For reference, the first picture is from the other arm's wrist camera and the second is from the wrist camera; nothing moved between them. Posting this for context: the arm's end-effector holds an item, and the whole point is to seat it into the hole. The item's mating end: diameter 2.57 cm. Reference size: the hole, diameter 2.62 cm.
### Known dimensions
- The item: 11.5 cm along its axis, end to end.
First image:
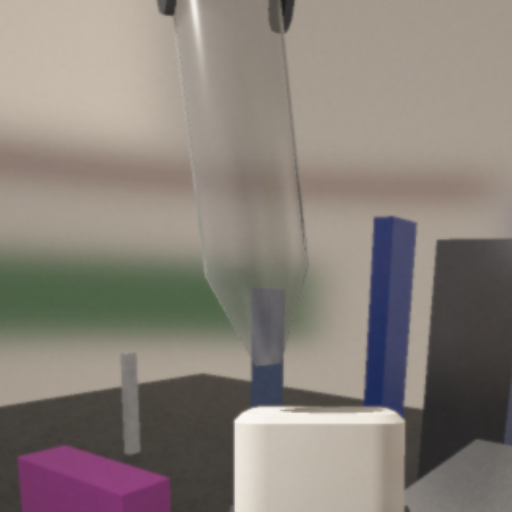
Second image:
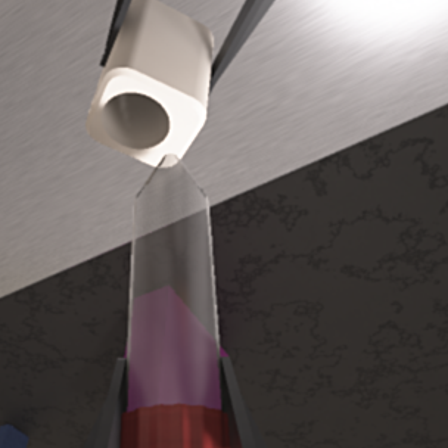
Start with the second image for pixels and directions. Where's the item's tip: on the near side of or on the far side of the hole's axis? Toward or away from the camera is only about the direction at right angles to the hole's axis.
far side
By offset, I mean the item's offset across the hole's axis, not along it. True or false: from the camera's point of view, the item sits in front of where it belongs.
False
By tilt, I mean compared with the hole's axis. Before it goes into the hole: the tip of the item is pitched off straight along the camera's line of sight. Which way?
Away from the lens
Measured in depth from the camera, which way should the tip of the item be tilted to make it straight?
Toward the camera
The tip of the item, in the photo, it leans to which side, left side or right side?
left
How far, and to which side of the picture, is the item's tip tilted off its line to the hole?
7° to the left
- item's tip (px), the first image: (268, 364)
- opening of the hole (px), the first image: (331, 410)
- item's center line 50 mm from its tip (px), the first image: (244, 159)
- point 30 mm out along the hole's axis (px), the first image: (331, 290)
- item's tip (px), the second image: (170, 160)
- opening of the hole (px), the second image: (135, 122)
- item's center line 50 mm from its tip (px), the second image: (172, 268)
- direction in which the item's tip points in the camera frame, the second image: [-0.01, -0.80, 0.60]
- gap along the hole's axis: 11 mm
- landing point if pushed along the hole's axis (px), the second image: (173, 139)
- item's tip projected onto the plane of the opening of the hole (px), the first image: (268, 410)
